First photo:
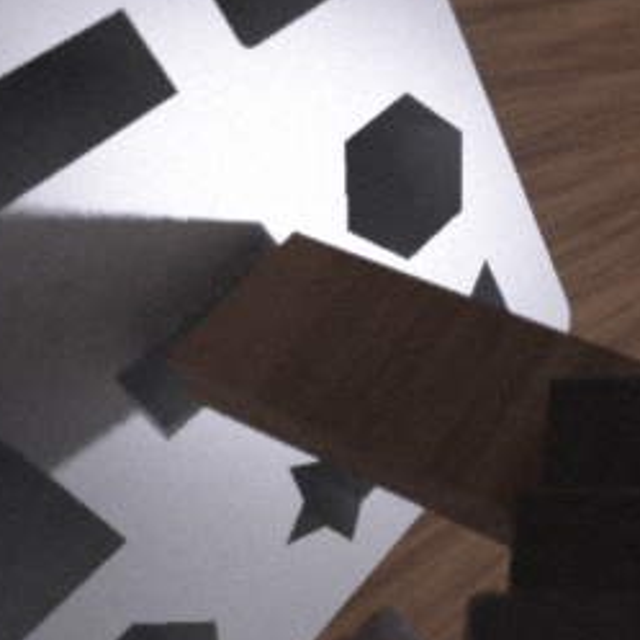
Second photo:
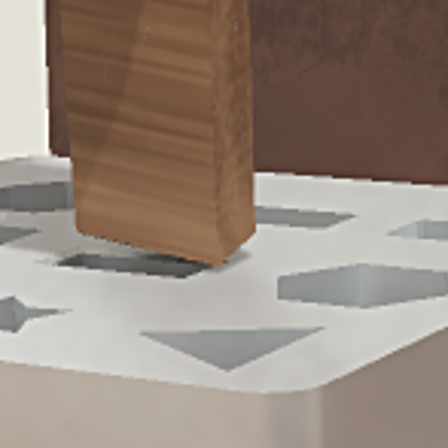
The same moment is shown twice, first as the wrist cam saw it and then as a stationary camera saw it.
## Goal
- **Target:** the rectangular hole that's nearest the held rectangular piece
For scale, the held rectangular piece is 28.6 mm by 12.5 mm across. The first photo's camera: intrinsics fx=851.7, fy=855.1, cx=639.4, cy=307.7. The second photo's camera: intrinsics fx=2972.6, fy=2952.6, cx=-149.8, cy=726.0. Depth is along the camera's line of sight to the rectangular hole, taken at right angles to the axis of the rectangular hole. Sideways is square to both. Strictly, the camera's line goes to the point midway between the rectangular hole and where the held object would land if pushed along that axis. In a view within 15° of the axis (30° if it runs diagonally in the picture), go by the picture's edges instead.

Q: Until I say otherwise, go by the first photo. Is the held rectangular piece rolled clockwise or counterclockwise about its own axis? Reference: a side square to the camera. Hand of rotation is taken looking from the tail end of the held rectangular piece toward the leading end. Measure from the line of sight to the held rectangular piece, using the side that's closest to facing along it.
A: Clockwise
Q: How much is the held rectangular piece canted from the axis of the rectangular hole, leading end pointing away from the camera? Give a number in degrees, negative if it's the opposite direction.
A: -17
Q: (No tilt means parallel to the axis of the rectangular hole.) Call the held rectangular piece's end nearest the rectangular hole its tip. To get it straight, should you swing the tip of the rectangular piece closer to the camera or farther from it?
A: farther
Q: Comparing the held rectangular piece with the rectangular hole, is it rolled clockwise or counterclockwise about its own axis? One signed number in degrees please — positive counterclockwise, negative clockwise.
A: 0
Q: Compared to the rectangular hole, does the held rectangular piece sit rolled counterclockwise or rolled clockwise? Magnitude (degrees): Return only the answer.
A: 0 degrees
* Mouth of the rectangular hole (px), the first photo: (218, 343)
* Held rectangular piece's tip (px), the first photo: (245, 313)
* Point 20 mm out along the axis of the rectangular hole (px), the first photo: (291, 378)
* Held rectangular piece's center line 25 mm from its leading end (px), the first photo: (373, 367)
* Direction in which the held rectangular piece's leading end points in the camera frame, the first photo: [-0.91, -0.33, 0.26]
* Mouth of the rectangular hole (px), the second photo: (130, 261)
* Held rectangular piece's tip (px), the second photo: (165, 235)
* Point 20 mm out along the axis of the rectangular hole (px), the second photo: (127, 147)
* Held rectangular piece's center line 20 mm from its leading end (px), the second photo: (159, 131)
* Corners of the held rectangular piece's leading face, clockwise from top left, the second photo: (80, 233), (115, 205), (250, 237), (216, 266)
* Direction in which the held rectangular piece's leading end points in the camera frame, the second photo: [0.11, 0.78, 0.61]
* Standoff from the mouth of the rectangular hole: 4 mm
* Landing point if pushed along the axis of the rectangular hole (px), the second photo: (165, 260)
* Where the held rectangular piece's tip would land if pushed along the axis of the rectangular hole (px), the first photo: (230, 307)
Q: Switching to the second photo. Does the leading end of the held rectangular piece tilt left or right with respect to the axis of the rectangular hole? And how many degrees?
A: Right, 2 degrees
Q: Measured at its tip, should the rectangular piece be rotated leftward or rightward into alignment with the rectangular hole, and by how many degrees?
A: Leftward, 2°
